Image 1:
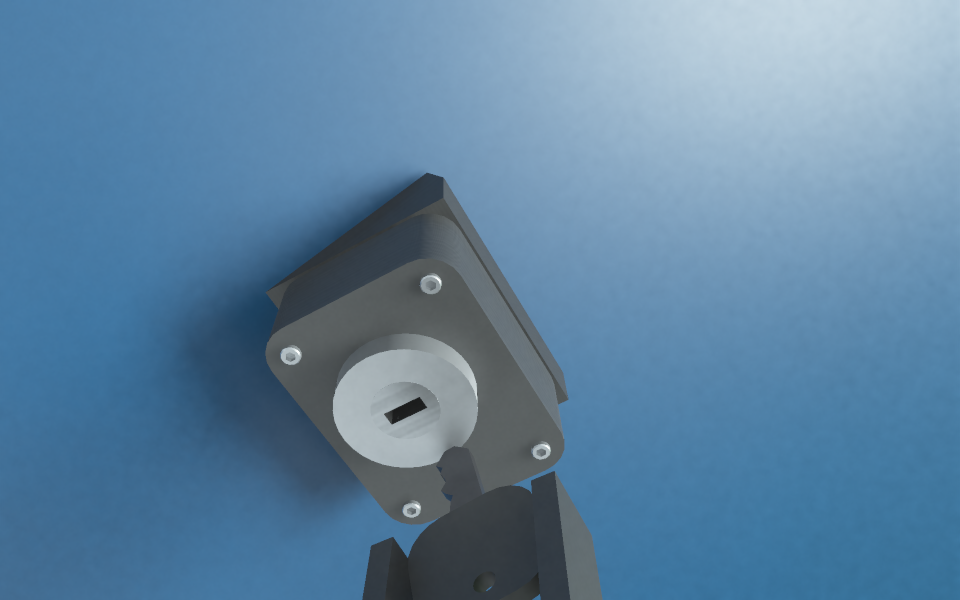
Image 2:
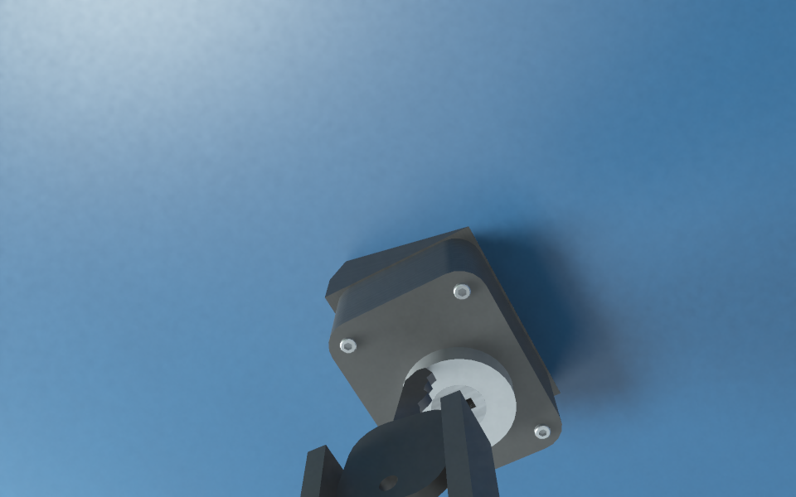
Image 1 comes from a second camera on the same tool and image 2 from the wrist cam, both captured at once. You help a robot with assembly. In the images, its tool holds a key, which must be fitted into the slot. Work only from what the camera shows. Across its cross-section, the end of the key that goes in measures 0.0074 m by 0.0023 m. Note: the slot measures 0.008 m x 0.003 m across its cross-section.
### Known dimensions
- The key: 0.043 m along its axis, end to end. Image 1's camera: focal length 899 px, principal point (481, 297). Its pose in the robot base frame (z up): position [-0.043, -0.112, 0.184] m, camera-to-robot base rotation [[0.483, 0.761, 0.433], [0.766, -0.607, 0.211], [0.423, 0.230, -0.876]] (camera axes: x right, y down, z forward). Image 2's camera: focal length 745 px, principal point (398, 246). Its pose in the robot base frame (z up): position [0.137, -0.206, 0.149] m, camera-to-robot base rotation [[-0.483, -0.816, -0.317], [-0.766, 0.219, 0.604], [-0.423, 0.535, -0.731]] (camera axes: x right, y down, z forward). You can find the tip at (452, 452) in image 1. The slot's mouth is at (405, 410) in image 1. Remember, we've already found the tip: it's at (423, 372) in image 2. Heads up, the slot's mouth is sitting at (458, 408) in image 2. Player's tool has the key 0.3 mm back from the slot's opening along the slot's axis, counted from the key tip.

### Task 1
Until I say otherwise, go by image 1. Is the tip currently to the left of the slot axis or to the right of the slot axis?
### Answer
right
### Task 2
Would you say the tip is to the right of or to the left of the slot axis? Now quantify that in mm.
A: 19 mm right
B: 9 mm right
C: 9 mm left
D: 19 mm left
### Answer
B
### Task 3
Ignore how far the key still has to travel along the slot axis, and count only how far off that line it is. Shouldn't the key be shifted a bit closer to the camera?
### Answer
Yes
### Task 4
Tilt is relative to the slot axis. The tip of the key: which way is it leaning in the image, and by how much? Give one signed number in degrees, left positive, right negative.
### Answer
9°
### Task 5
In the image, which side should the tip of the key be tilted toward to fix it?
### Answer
Right
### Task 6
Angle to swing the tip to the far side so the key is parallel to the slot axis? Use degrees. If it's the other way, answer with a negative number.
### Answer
-5
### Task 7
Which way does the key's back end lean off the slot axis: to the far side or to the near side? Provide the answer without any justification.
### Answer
near side
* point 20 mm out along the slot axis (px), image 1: (400, 479)
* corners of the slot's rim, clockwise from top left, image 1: (383, 413), (419, 396), (427, 407), (391, 424)
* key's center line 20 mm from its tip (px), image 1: (469, 517)
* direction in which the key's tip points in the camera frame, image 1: [-0.18, -0.41, 0.89]
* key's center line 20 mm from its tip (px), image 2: (408, 428)
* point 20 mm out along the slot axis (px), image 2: (462, 462)
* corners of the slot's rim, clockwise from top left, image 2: (441, 410), (470, 397), (476, 406), (446, 419)
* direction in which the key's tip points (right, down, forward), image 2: [0.18, -0.44, 0.88]
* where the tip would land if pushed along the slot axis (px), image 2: (423, 372)
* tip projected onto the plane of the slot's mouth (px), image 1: (452, 451)
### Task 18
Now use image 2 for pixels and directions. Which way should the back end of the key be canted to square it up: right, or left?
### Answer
It should be canted right.
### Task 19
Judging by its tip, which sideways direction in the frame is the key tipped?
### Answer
Right
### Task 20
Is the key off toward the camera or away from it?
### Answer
toward
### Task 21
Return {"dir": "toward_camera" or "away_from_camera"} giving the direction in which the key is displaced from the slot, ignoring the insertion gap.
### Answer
{"dir": "toward_camera"}
